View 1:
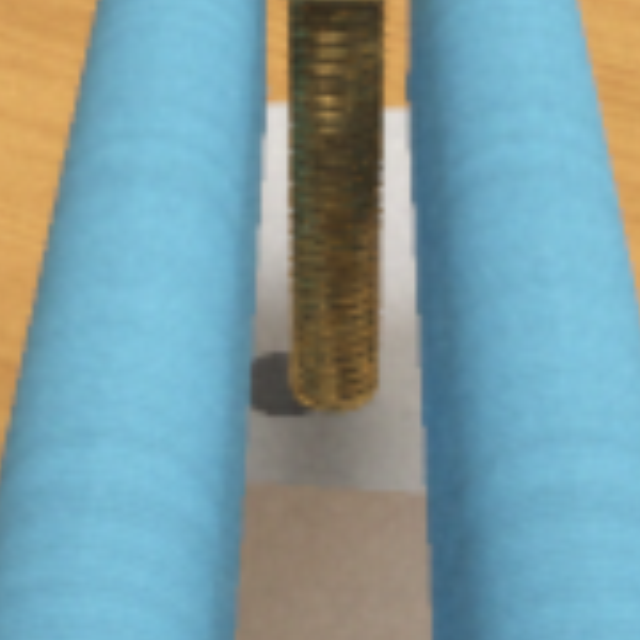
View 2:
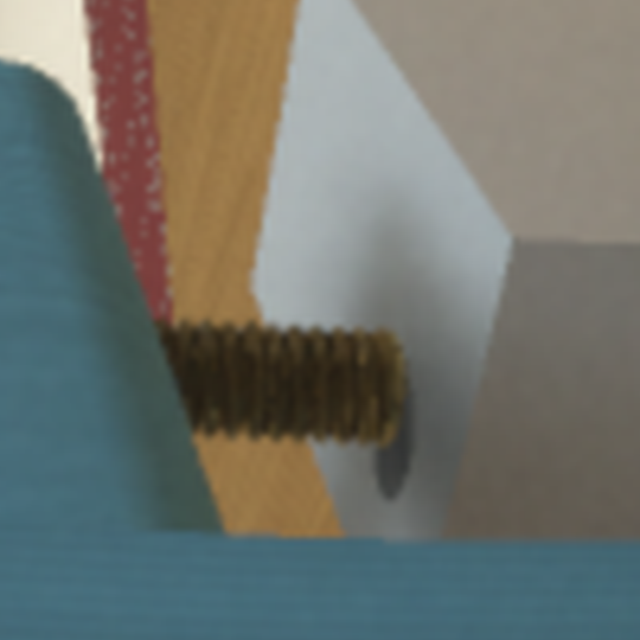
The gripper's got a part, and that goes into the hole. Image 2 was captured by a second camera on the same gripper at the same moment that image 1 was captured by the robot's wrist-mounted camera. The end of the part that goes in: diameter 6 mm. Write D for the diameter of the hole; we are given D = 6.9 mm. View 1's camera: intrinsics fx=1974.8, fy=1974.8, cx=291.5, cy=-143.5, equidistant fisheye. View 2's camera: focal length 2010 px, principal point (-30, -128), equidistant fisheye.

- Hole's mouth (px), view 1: (286, 383)
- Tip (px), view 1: (334, 386)
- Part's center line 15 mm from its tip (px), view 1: (335, 206)
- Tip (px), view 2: (389, 388)
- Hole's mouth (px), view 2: (393, 434)
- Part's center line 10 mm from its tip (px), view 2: (189, 378)
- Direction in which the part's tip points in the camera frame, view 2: [0.99, 0.09, 0.06]
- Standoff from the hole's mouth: 1.2 mm
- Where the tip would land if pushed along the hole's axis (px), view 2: (412, 389)
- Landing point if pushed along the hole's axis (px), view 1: (334, 399)
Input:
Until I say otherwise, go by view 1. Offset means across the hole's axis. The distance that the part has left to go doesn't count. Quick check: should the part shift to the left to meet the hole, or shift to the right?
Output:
It should shift to the left.
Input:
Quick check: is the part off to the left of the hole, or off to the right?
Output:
It's off to the right.
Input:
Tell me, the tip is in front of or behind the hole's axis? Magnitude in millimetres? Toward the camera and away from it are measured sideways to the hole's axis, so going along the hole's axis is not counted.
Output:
1.7 mm in front
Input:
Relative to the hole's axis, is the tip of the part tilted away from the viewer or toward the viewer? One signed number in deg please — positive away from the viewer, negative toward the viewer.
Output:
0
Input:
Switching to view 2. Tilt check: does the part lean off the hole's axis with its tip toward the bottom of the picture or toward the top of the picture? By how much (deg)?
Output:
0°
